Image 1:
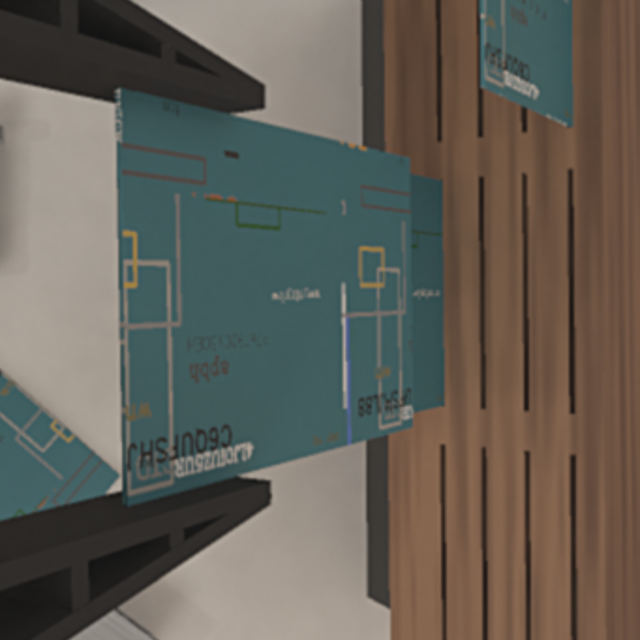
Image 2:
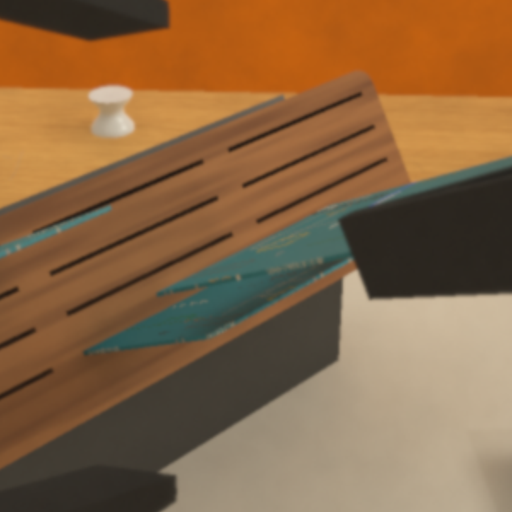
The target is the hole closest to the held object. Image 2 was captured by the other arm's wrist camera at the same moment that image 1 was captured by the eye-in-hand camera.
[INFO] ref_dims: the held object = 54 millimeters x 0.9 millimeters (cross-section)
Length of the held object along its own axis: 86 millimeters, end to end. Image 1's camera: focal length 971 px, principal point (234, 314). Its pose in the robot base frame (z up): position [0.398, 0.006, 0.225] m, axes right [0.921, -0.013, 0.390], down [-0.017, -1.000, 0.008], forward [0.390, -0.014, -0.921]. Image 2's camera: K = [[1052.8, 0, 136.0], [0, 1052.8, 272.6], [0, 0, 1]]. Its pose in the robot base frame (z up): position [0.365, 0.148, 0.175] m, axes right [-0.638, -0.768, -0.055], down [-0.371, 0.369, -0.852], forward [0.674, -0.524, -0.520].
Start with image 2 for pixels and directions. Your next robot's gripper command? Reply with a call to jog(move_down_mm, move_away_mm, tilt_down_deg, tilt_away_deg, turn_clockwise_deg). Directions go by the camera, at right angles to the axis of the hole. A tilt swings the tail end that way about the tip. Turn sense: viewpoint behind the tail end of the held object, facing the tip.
jog(0.2, 0.0, 0, 0, 0)
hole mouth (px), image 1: (482, 292)
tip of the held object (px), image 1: (409, 293)
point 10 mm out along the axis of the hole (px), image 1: (465, 292)
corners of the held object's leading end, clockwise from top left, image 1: (406, 165), (410, 164), (413, 420), (409, 420)
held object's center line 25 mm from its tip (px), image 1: (349, 294)
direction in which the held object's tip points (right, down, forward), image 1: [0.58, -0.02, 0.81]
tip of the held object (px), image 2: (249, 248)
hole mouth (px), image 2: (154, 271)
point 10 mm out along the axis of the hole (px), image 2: (176, 266)
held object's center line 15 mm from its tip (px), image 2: (293, 237)
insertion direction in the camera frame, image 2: [-0.52, 0.13, 0.85]
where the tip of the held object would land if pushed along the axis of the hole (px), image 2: (154, 271)
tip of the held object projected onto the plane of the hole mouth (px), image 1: (482, 292)
